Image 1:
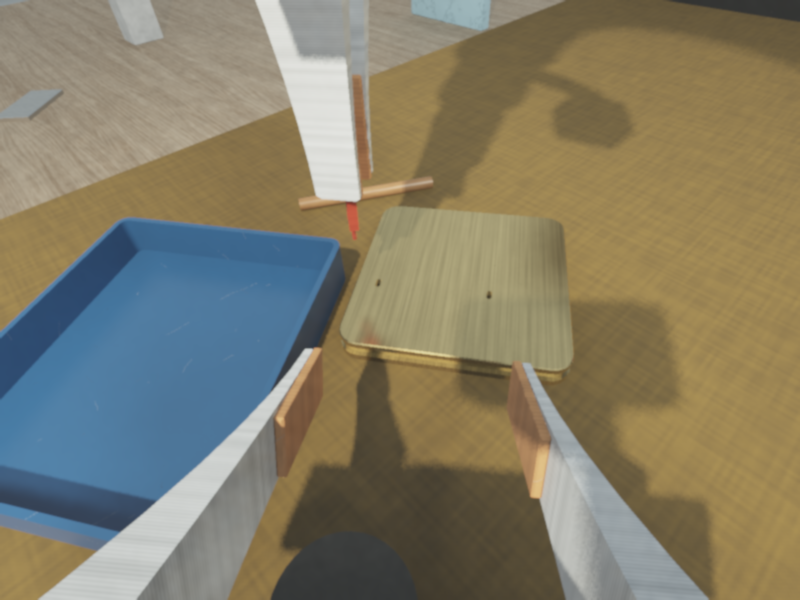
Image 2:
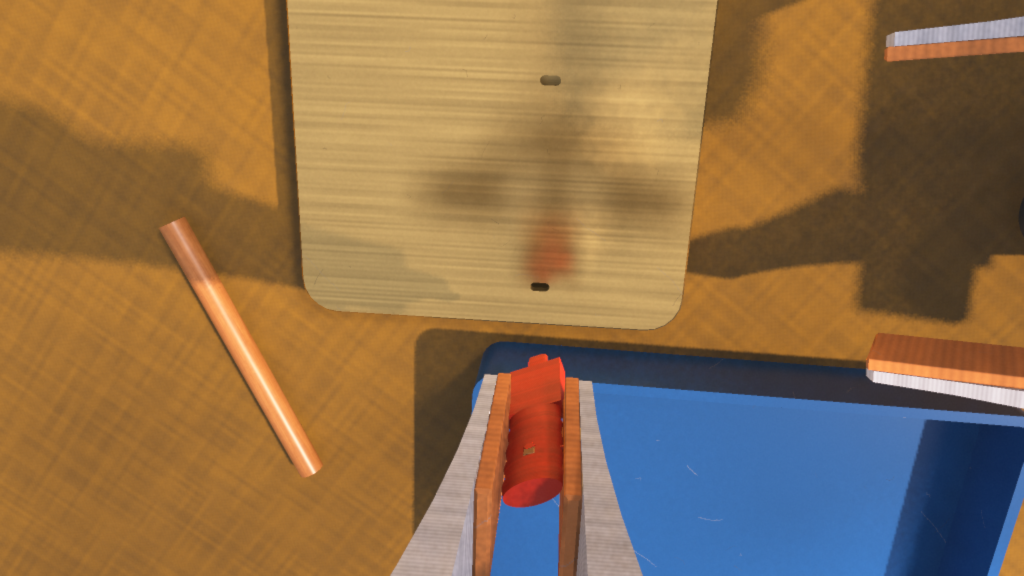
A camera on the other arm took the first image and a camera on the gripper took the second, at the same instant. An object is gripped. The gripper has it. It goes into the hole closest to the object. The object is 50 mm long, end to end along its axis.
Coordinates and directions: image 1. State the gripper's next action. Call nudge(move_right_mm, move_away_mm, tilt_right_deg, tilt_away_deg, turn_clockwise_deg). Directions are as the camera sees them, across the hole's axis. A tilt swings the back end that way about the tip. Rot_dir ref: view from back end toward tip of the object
nudge(7.2, -1.5, -2, 2, 22)

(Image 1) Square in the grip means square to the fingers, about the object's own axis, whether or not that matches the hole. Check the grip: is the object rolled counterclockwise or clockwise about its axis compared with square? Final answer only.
counterclockwise

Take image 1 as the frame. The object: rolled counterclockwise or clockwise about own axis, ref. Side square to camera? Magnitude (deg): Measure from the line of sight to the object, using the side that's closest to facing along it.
Hard to tell from this view: somewhere between 12° clockwise and 25° counterclockwise. A closer look or another angle would help.
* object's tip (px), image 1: [354, 237]
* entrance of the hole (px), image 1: [378, 282]
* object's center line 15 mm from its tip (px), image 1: [351, 205]
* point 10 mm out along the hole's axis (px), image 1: [376, 265]
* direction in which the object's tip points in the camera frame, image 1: [0.01, 0.67, 0.74]
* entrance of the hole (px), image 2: [539, 287]
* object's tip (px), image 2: [538, 358]
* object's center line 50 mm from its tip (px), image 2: [532, 492]
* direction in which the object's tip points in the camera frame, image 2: [0.05, -0.28, 0.96]
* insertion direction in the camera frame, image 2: [0.07, -0.32, 0.94]
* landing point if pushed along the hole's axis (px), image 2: [542, 316]
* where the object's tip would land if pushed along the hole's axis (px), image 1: [361, 282]

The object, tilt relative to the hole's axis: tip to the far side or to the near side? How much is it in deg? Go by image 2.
far side, 2°

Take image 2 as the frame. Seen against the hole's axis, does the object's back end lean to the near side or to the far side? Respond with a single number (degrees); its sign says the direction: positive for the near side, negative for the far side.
+2
